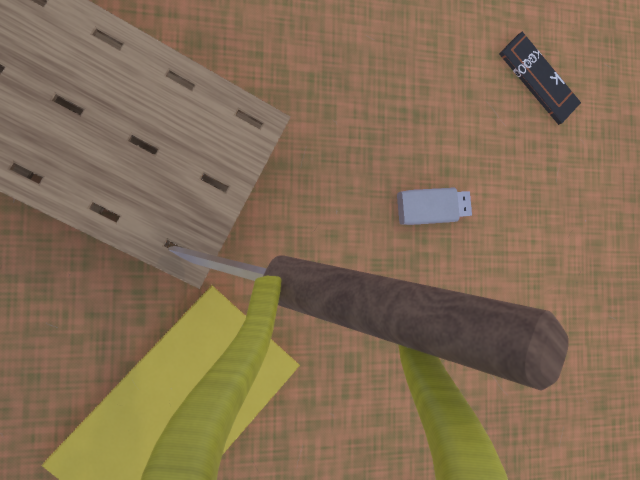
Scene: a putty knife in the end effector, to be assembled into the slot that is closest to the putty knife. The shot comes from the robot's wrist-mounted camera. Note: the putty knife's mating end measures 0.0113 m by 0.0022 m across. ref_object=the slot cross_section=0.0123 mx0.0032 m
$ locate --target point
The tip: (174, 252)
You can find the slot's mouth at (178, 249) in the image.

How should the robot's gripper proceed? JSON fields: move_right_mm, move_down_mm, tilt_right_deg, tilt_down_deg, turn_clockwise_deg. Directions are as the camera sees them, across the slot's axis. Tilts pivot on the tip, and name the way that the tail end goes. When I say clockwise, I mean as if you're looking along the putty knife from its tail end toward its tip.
{"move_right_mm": 1.3, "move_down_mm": -1.3, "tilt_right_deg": -30, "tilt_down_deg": -8, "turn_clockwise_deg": -3}
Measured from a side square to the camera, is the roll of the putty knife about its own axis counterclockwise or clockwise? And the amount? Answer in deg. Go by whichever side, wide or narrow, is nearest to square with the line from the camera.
Clockwise, 15°
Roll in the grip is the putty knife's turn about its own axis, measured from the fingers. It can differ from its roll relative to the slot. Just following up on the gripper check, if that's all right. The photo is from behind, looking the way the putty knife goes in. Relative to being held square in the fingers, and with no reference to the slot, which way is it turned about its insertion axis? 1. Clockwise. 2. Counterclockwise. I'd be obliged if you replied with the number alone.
1
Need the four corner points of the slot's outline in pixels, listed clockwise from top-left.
(167, 239), (193, 252), (189, 259), (163, 246)
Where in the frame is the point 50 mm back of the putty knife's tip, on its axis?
(242, 270)
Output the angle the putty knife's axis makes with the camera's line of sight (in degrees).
28°
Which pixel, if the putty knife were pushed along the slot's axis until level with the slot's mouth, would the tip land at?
(175, 252)
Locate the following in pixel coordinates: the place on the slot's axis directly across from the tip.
(178, 249)
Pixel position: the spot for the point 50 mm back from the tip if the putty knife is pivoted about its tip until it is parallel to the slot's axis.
(168, 248)
